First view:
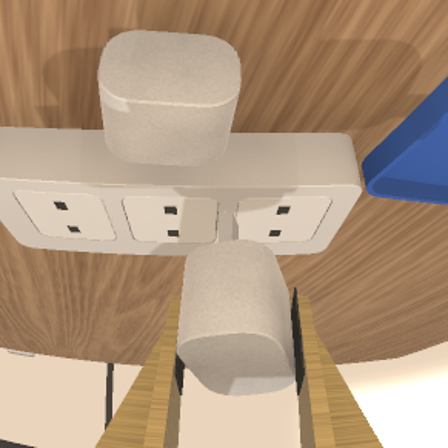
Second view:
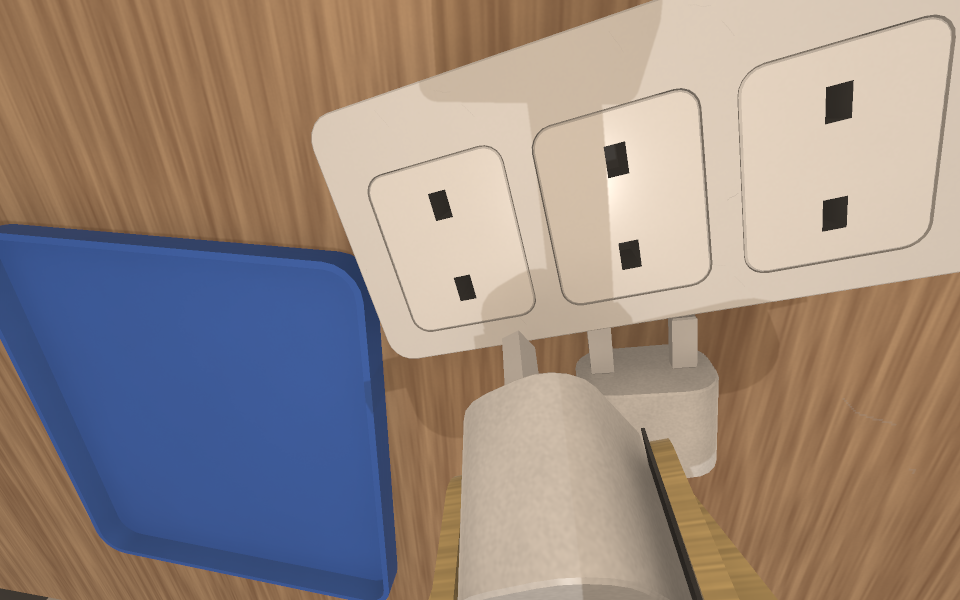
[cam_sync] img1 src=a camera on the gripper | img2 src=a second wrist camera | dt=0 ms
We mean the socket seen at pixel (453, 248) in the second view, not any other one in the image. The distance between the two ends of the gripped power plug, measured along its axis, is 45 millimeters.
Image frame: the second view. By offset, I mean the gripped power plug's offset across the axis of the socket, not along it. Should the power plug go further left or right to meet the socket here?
left
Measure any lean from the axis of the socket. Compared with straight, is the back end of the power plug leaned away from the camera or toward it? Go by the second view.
Away from the camera
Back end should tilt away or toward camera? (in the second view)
toward
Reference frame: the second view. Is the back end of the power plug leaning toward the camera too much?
No
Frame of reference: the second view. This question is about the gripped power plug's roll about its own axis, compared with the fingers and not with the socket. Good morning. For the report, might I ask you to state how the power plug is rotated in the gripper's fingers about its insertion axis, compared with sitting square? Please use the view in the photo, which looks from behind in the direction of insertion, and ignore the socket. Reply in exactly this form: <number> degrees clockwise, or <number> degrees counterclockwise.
16 degrees counterclockwise
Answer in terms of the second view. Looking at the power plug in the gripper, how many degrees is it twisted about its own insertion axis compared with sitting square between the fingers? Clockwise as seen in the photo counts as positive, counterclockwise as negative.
-16°
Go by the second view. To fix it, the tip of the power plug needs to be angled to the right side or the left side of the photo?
It needs to be angled to the right side.
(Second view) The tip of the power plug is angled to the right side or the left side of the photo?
It is angled to the left side.
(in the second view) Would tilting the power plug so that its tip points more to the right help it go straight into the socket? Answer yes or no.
yes
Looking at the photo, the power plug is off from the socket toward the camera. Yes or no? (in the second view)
No
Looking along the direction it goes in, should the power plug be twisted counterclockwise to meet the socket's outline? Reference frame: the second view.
No.
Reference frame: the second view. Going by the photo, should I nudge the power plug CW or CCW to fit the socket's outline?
Nudge it 20° CW.
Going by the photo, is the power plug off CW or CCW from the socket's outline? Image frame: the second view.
It's off 20° CCW.
